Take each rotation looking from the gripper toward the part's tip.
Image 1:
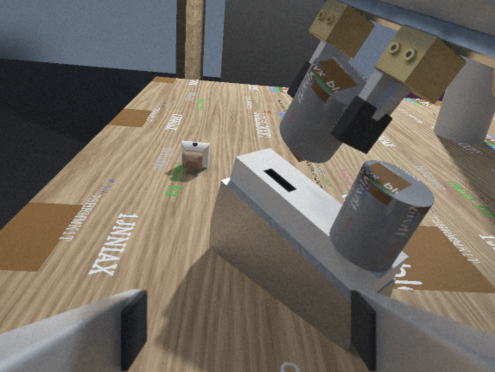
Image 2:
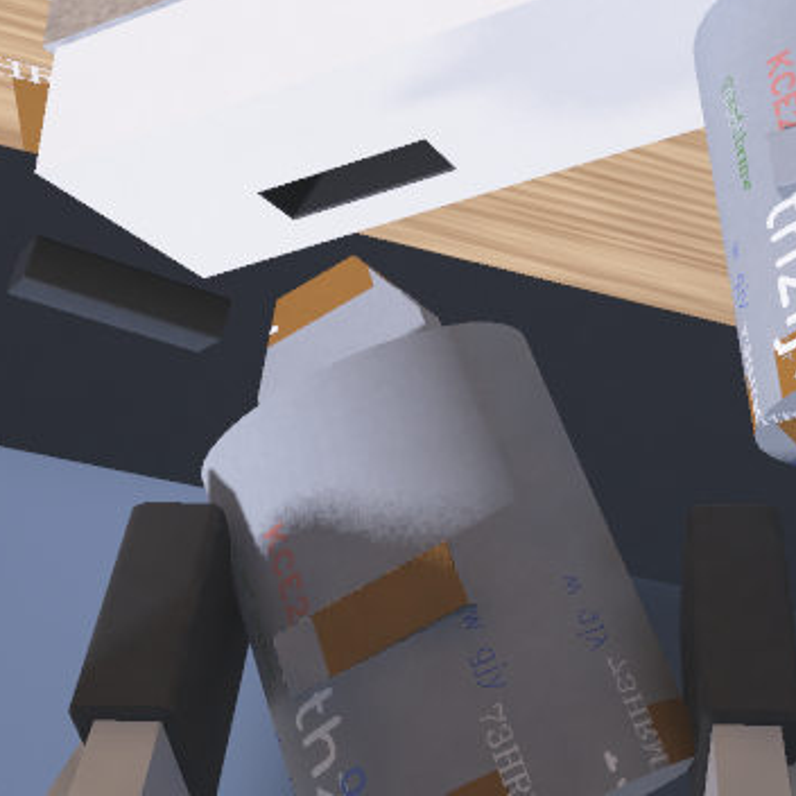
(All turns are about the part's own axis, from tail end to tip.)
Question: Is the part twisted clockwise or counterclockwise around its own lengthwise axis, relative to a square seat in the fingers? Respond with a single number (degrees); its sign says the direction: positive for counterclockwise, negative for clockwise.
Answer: +21

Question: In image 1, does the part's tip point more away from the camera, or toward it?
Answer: Away
